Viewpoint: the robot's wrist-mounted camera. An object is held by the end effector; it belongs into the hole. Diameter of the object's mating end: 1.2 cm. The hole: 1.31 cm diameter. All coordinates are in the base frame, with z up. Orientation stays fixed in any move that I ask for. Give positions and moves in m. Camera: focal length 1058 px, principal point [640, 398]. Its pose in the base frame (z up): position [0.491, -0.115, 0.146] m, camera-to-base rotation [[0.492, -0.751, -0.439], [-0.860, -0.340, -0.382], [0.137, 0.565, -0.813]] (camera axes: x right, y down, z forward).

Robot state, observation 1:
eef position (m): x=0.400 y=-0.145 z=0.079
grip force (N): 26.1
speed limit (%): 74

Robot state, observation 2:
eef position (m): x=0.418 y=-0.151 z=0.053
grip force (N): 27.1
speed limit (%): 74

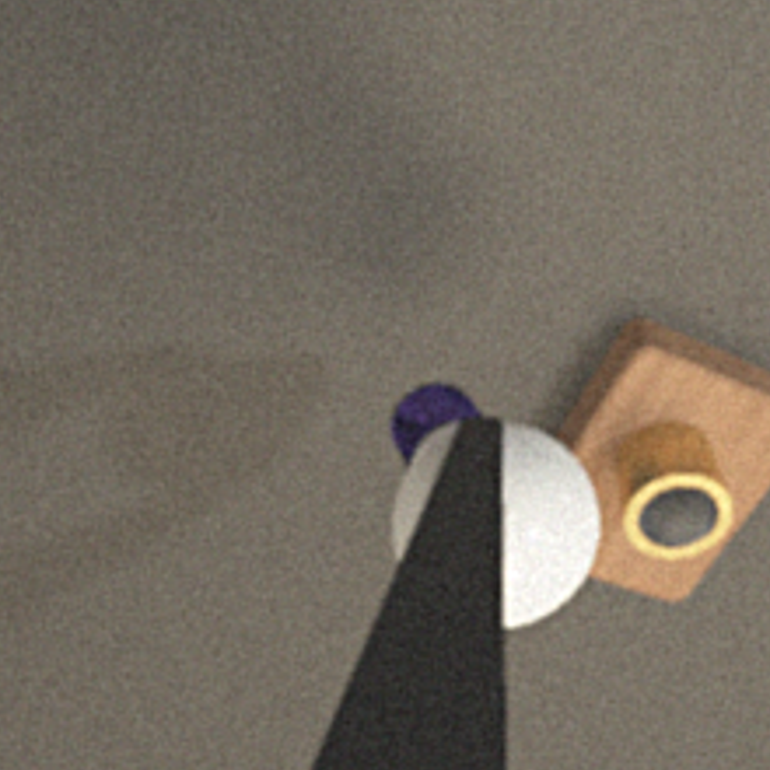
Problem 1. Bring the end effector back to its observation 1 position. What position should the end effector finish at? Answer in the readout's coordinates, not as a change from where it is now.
x=0.400 y=-0.145 z=0.079
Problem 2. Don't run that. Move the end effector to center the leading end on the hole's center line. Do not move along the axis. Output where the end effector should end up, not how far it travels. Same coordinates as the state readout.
x=0.413 y=-0.194 z=0.053
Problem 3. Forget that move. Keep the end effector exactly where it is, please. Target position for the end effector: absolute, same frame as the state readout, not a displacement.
x=0.418 y=-0.151 z=0.053
